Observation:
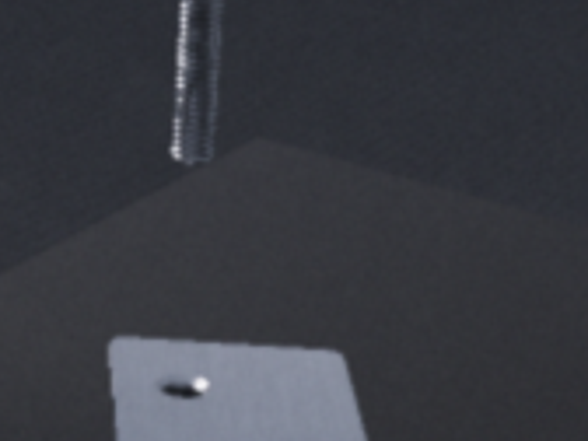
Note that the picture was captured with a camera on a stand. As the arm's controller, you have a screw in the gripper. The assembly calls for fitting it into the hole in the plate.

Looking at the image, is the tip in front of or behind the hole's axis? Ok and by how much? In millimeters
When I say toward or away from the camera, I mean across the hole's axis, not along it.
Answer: Unclear from this view: somewhere between 1.0 mm behind and 13.0 mm behind. I'd look again from closer, or from another side.

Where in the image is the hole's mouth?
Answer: (182, 386)

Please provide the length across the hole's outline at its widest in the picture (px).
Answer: 42

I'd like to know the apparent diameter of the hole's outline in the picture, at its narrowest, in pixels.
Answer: 18

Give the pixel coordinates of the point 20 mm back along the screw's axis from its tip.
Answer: (196, 90)

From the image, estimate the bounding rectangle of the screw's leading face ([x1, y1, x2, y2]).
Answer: [173, 149, 211, 163]

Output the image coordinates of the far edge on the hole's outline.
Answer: (183, 377)

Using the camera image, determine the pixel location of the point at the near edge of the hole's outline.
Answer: (181, 395)

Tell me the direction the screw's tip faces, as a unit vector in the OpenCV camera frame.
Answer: [-0.09, 0.81, 0.58]

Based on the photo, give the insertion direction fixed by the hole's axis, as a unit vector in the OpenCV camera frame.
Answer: [-0.11, 0.82, 0.56]

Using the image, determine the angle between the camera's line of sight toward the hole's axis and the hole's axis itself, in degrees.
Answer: 65

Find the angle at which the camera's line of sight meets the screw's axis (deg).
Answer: 69

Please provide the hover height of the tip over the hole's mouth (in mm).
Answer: 72.5

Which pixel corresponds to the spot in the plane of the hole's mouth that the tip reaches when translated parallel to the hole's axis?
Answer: (173, 377)
